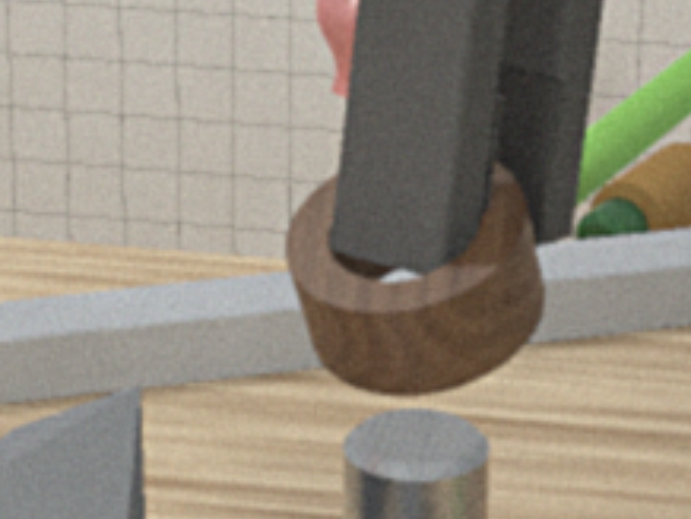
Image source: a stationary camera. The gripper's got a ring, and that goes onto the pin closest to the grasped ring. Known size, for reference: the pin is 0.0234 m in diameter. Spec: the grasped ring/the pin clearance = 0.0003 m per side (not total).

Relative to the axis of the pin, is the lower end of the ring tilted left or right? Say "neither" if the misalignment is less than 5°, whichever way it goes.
right
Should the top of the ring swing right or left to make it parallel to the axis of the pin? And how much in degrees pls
12° right
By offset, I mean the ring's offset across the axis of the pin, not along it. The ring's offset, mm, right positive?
1 mm
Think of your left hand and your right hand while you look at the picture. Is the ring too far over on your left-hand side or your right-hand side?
It's too far over on the right-hand side.
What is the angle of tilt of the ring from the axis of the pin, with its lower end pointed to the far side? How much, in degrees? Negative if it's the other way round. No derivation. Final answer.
+18
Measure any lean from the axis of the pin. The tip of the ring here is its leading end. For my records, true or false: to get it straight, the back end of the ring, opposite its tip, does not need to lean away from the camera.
False
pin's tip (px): (416, 435)
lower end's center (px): (427, 312)
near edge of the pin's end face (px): (416, 463)
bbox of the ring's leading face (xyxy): [310, 231, 545, 398]
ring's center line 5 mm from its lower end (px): (421, 289)
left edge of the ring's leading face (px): (310, 329)
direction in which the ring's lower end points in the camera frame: [0.21, 0.73, 0.65]
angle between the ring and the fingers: 32°
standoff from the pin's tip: 21 mm
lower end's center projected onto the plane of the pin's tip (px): (425, 430)
